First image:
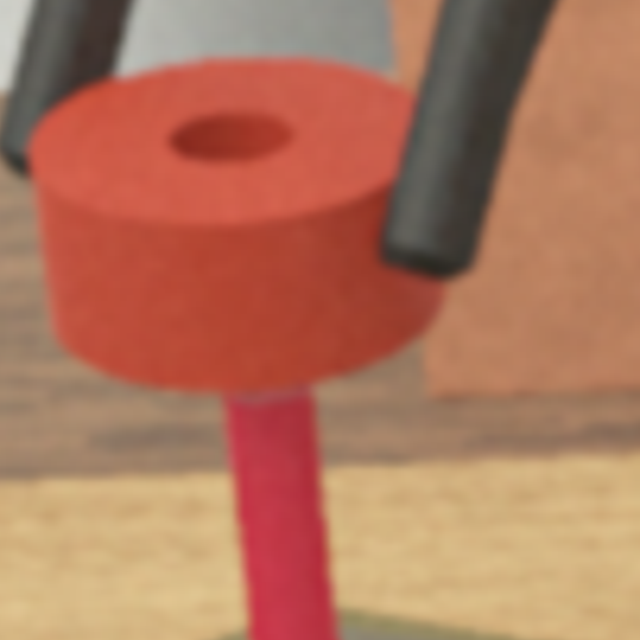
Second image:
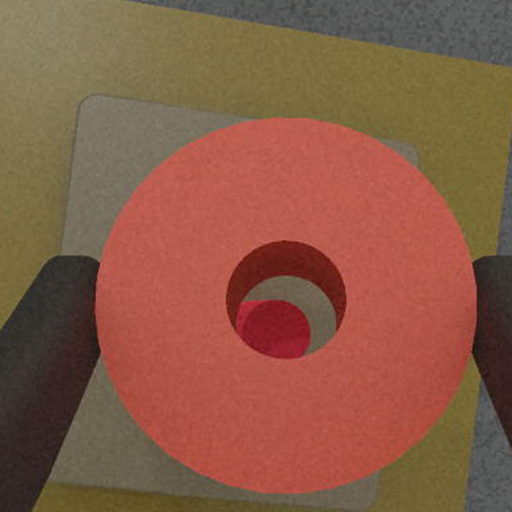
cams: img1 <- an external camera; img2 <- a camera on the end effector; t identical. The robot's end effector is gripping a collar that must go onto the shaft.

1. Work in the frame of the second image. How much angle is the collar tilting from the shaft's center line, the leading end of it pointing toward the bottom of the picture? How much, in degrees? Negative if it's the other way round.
10
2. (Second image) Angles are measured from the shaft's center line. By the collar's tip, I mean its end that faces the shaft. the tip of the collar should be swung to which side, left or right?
left
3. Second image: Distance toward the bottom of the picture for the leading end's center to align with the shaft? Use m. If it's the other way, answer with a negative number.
0.0014
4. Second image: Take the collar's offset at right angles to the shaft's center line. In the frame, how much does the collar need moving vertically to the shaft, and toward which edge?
1.4 mm, toward the bottom edge
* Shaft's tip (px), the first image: (268, 390)
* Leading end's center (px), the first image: (249, 306)
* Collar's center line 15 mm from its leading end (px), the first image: (234, 166)
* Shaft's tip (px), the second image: (276, 334)
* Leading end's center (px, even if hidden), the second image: (286, 325)
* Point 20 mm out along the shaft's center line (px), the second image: (298, 340)
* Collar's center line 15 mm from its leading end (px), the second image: (286, 304)
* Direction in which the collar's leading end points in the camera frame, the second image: [0.00, 0.16, 0.99]
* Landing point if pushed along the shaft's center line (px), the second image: (277, 323)
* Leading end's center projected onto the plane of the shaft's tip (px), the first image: (258, 393)
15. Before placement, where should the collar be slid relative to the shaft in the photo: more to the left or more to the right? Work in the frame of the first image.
It should be slid more to the right.
